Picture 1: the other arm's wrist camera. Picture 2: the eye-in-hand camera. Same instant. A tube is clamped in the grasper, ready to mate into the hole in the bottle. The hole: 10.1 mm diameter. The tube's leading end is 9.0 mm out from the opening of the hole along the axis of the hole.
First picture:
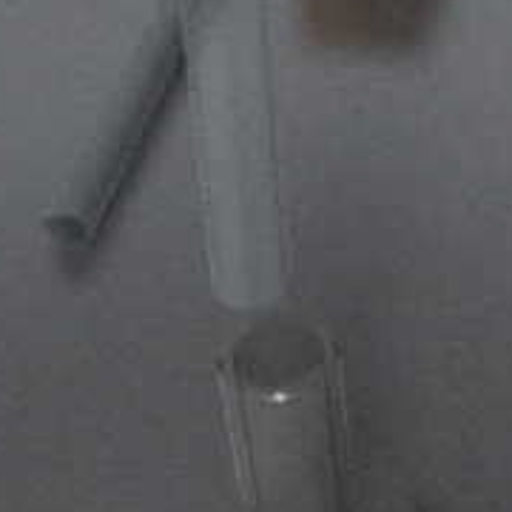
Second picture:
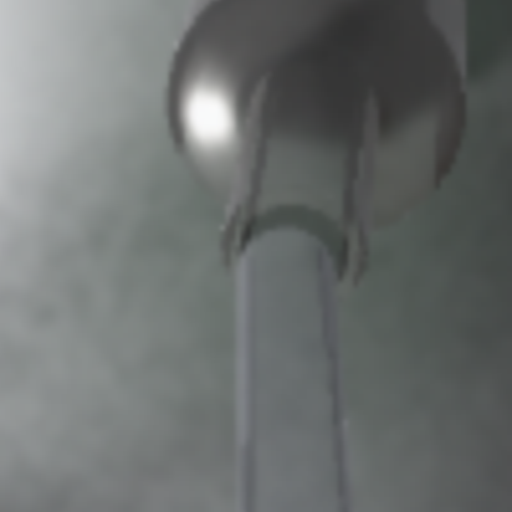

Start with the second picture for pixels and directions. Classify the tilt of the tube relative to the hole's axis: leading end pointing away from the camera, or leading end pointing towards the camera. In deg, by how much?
away, 3°

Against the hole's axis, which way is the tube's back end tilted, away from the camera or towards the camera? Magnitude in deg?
towards, 3°

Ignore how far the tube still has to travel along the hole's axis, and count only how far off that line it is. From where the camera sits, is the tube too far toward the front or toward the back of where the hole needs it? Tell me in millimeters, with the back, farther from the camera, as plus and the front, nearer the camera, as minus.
-3 mm

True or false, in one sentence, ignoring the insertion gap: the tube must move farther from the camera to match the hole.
True, it must move farther from the camera.

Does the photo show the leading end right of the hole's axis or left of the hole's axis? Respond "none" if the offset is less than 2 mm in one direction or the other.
none

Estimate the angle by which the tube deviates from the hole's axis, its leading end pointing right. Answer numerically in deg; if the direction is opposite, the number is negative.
-5

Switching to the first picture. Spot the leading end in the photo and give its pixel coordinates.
(251,284)

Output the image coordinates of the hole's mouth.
(277,353)

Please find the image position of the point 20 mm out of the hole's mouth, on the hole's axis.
(257,217)

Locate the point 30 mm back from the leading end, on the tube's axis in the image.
(228,46)

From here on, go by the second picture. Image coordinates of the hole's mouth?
(293,253)

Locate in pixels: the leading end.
(286,272)

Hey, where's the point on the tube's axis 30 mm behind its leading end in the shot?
(293,434)

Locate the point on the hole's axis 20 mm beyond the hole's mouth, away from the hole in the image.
(278,359)

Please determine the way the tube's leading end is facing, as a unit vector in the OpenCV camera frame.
[0.03, -0.30, 0.95]

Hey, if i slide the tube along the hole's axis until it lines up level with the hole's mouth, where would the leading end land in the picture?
(292,227)

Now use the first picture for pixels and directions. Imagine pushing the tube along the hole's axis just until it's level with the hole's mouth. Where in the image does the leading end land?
(261,343)
